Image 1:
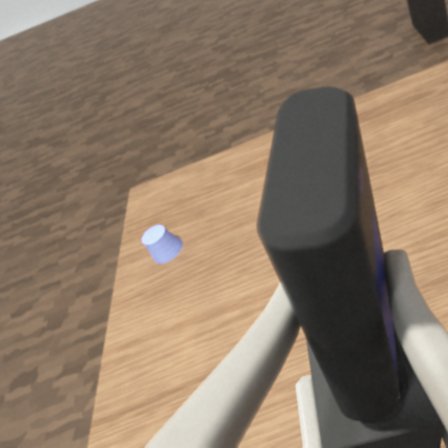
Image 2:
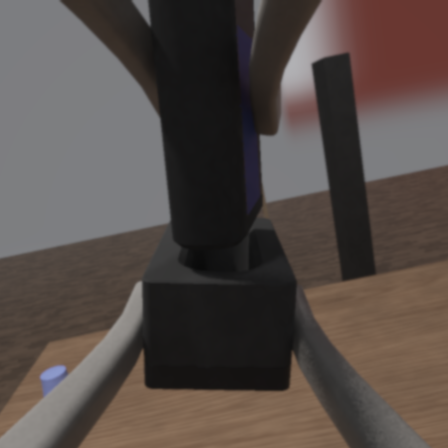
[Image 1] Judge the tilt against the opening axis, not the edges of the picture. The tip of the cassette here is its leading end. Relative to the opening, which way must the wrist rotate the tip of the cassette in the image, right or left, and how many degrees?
Left, 5.3 degrees
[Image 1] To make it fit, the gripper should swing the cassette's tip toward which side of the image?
Left
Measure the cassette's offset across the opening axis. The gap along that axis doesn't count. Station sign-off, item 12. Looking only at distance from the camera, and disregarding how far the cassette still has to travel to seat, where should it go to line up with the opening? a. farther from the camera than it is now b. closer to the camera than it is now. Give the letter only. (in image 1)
a
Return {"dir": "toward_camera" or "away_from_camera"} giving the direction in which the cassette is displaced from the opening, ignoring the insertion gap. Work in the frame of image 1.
{"dir": "toward_camera"}
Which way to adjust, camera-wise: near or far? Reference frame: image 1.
Far.
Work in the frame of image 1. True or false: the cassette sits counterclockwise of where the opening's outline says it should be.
False.
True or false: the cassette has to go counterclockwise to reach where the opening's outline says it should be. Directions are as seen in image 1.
True.
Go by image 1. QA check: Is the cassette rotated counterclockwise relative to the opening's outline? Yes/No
No
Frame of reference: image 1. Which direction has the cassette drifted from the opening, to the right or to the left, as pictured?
It has drifted to the right.
